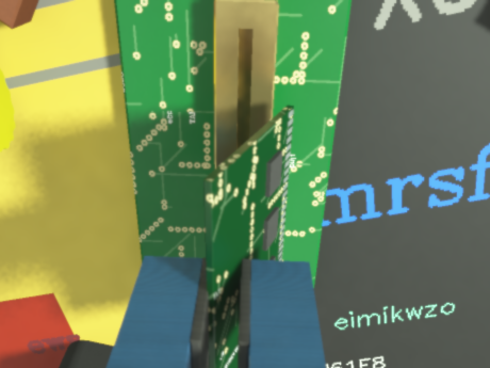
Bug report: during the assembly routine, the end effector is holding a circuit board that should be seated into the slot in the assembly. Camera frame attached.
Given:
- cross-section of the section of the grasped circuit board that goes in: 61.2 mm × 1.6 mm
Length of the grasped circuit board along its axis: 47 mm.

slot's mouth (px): (242, 164)
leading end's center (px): (282, 222)
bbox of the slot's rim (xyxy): [234, 28, 253, 267]
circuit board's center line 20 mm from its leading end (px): (256, 258)
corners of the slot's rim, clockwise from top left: (238, 28), (253, 29), (245, 267), (234, 267)
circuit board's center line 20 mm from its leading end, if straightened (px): (285, 259)
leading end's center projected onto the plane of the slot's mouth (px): (281, 214)
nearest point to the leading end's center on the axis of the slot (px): (241, 172)
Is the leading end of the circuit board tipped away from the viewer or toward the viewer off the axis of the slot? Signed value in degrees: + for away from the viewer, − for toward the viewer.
-0.4
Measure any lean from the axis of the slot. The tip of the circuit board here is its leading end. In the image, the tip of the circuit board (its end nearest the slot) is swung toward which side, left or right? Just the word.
right
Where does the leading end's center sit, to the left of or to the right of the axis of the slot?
right
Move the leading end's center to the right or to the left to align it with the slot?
left
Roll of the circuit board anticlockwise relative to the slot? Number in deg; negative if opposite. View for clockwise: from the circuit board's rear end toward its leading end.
0.0
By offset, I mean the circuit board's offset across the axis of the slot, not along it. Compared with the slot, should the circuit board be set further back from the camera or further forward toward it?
Further forward
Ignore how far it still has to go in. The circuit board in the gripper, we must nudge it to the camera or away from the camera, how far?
To the camera, 14 mm.
